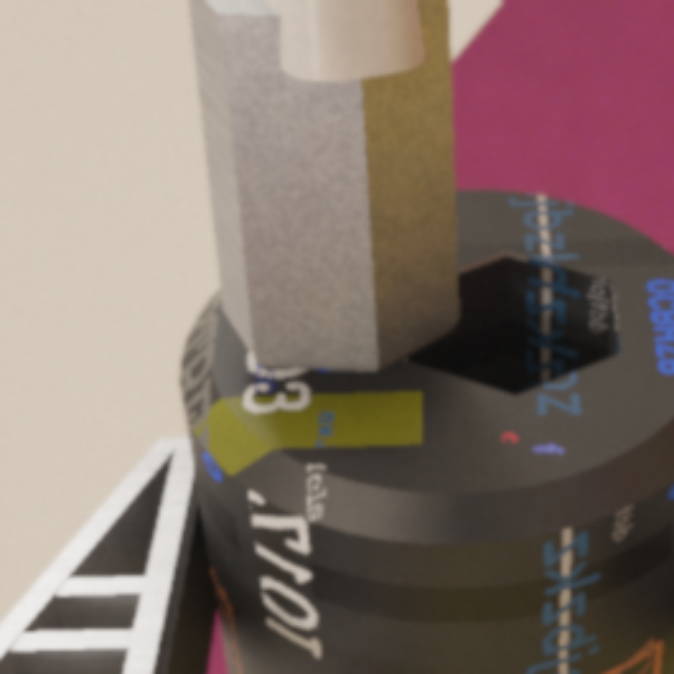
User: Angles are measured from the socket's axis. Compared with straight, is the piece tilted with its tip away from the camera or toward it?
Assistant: It's tilted with its tip toward the camera.
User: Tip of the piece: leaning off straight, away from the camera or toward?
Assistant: Toward
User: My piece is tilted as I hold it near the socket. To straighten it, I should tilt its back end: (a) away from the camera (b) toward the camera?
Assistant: b
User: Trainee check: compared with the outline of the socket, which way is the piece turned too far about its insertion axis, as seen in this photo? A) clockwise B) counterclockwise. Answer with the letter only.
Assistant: B
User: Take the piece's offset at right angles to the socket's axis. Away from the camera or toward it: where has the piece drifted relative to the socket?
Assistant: Toward it
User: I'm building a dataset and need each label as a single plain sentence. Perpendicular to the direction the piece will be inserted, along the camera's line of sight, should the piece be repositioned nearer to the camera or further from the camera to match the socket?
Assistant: It should be repositioned further from the camera.
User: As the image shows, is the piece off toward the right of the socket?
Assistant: No
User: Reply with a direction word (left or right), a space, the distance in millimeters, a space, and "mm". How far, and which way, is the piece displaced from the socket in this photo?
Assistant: left 12 mm
